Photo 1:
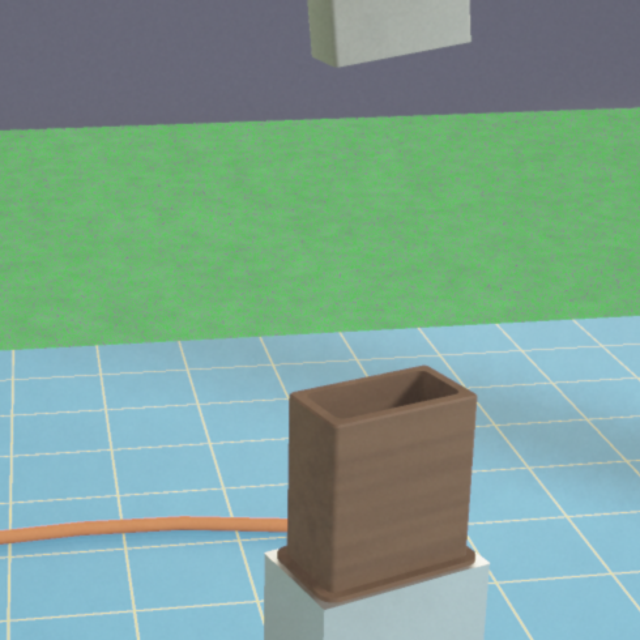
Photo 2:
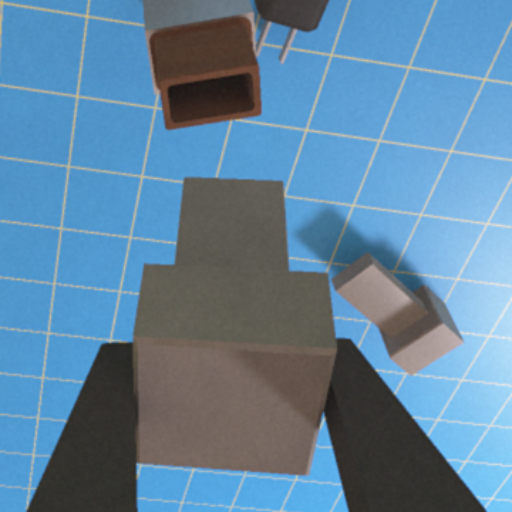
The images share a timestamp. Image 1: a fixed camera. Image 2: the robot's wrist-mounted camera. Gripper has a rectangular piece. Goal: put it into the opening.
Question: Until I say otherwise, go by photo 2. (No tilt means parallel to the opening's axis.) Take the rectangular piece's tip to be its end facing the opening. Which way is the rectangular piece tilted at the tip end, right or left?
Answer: Right
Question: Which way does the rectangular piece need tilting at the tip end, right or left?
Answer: Left
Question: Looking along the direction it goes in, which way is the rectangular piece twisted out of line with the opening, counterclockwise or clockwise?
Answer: It's twisted 8° clockwise out of line.
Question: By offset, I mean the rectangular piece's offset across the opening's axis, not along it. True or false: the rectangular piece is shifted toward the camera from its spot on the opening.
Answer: True
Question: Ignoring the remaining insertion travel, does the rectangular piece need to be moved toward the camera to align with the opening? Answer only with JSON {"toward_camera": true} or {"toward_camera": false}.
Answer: {"toward_camera": false}
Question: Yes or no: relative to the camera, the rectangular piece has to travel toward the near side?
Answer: No
